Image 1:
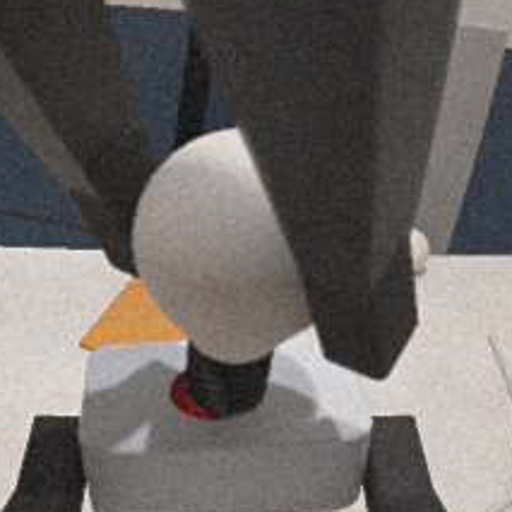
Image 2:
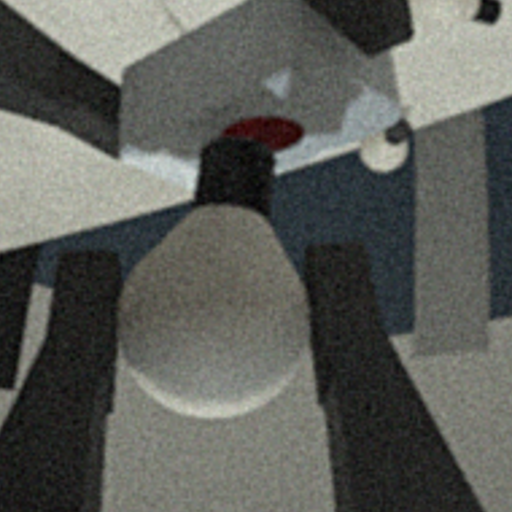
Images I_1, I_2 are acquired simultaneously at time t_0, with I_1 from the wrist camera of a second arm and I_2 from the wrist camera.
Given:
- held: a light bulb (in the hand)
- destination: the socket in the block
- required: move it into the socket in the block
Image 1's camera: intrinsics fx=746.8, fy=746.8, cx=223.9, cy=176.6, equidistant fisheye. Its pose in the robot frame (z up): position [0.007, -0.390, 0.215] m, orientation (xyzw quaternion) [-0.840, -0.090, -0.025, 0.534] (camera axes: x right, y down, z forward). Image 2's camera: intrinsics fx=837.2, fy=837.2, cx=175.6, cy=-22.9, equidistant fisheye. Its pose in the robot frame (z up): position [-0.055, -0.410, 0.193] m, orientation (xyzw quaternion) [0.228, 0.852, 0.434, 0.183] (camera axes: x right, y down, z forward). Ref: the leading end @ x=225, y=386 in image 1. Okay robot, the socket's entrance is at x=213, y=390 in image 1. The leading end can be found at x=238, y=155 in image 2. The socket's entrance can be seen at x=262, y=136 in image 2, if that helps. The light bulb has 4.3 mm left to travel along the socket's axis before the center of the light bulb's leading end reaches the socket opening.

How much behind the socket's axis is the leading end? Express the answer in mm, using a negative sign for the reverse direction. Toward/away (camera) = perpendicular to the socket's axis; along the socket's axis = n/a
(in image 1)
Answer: -4.2
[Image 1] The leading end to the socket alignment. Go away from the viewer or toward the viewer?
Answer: away
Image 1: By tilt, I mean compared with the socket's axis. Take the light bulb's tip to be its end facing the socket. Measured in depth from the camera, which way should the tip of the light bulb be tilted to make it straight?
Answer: Toward the camera
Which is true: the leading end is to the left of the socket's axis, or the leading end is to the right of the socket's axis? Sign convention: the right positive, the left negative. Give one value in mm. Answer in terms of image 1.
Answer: +1.7
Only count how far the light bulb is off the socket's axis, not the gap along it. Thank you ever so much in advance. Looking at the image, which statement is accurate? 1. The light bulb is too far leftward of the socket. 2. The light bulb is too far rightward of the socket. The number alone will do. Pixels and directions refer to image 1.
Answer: 2
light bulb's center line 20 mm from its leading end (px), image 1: x=238, y=284
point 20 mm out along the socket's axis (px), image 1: x=212, y=279
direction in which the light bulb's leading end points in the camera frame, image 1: [-0.08, 0.83, 0.56]
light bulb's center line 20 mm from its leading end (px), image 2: x=221, y=275
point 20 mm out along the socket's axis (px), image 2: x=270, y=256
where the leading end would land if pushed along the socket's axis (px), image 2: x=237, y=130
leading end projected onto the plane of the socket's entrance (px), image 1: x=225, y=408
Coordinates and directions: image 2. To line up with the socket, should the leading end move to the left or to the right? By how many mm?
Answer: 3.8 mm right
